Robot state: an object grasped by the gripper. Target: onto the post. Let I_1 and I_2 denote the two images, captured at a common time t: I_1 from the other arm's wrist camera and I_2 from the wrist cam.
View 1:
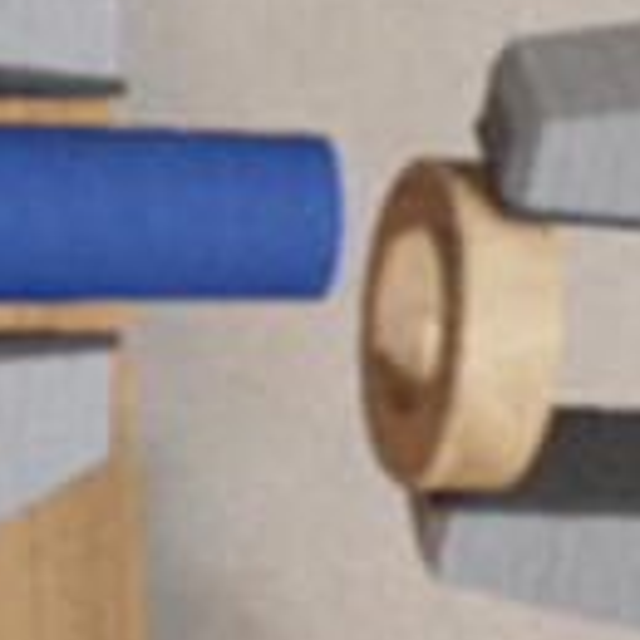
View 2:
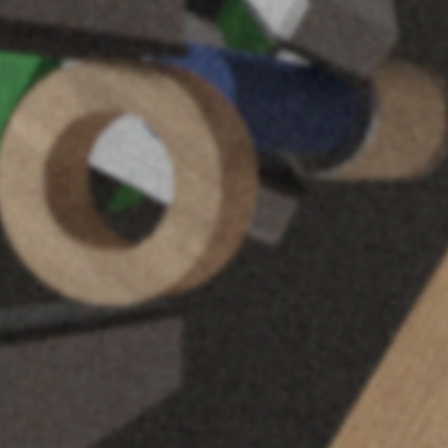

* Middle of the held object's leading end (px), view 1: (407, 319)
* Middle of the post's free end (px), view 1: (320, 217)
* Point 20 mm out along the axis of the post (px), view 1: (628, 221)
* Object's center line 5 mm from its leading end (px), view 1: (482, 323)
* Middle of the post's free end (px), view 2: (184, 94)
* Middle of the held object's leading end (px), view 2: (150, 178)
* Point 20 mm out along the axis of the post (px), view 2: (48, 78)
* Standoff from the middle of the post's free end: 6.9 mm
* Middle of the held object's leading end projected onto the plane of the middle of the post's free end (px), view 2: (191, 178)
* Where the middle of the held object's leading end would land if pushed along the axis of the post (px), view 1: (297, 321)
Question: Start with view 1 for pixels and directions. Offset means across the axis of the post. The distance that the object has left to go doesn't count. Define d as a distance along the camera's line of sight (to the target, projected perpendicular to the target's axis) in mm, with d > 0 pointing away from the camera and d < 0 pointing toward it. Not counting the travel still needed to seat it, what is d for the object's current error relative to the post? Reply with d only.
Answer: 5.1
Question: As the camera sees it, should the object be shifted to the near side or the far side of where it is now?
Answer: the near side
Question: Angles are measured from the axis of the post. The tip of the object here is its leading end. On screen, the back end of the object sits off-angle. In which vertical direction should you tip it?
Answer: Up
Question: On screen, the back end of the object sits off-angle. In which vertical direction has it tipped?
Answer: Down
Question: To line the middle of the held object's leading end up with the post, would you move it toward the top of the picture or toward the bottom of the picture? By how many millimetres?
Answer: 6.4 mm up
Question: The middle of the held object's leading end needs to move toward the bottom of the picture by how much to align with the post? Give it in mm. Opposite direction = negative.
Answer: -6.4
